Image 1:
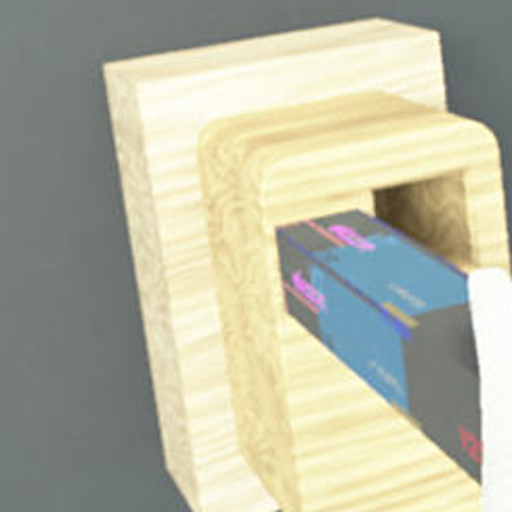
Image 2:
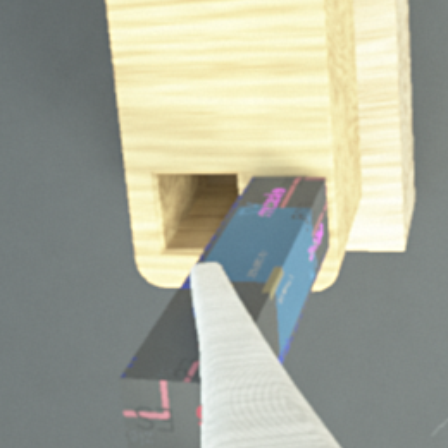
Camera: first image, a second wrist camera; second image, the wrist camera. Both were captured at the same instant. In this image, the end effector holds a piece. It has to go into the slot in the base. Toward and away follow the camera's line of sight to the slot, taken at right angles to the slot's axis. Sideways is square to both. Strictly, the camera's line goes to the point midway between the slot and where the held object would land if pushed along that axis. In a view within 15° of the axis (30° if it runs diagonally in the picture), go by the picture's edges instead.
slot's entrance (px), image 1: [425, 229]
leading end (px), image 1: [321, 259]
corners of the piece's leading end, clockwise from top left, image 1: [273, 226], [357, 207], [367, 291], [284, 311]
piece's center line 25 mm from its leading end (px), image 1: [376, 300]
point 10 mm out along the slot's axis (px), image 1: [449, 242]
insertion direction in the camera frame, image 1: [-0.36, -0.17, 0.92]
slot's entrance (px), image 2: [199, 214]
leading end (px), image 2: [291, 211]
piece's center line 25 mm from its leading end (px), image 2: [266, 257]
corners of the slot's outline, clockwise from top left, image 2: [155, 175], [236, 175], [243, 252], [163, 251]
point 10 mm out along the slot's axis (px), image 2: [187, 232]
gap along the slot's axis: 0.4 mm
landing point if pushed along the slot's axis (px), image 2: [291, 210]
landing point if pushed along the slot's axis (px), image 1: [320, 258]
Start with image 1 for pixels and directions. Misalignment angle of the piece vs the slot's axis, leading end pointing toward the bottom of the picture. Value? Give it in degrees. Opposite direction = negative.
-1
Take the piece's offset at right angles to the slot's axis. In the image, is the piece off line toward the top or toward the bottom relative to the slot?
Toward the bottom
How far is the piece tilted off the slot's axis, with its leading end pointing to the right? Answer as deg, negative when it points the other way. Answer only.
-1
